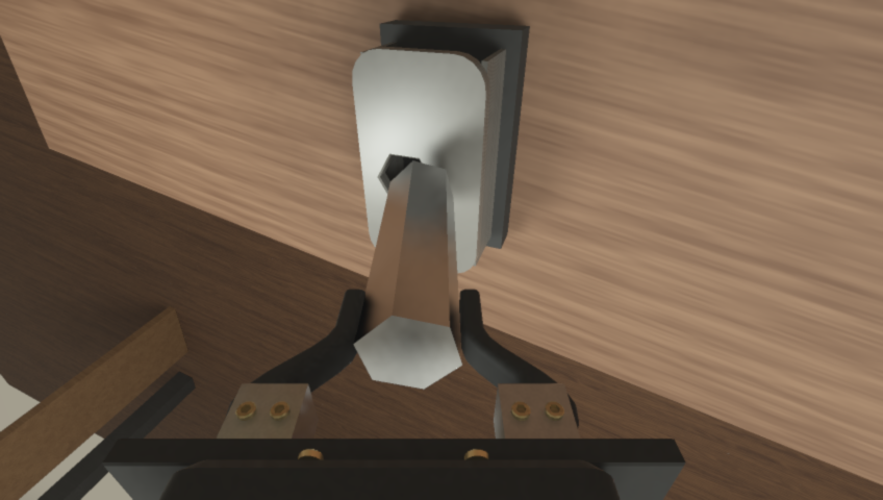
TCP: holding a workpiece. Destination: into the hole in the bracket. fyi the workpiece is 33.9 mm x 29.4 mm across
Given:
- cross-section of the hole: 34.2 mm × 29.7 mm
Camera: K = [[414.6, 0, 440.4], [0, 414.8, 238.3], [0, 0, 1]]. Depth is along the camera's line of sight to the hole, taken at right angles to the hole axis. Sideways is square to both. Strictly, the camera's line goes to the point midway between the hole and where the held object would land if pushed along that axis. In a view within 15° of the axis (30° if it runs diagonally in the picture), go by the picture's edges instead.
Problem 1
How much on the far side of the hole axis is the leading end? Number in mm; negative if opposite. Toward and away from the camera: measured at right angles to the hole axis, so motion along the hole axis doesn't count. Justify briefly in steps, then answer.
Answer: Leading end at [422, 190], hole at [405, 181]
Gap along the axis ≈ 17.2 mm
Pushed straight in, it lands at [434, 177]
Its miss has a component of 23.8 px toward the camera
Scale that way ≈ 1.47 px/mm
Offset = 23.8 / 1.47 = 16.2 mm
So: -16.2
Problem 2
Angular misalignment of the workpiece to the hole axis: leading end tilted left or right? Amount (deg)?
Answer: left, 16°
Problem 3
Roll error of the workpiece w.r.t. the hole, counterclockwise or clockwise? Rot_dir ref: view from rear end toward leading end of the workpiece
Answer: clockwise
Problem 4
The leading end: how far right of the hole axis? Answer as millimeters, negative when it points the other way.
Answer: 9.6
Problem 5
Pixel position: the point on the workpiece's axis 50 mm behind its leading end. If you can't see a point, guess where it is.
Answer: [417, 245]
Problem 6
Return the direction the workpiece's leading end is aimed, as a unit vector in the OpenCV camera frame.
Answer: [0.00, -0.56, 0.83]
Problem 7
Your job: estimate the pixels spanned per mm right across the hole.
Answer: 1.8
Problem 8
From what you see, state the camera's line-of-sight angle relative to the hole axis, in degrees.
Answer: 36°
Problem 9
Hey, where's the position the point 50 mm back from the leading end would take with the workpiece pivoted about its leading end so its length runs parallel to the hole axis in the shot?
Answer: [376, 239]
